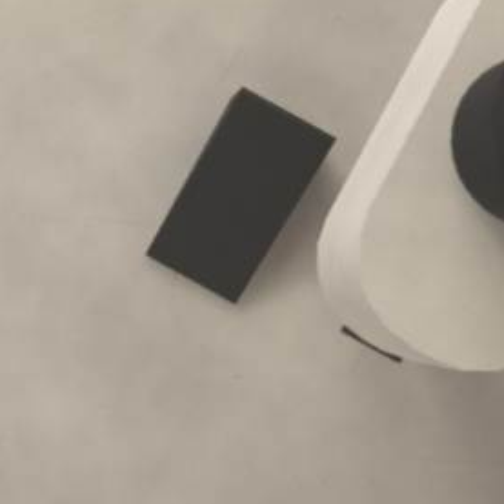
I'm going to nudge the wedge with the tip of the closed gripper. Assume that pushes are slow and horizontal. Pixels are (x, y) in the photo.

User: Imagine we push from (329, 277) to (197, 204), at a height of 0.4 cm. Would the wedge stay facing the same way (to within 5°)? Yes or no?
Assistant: No
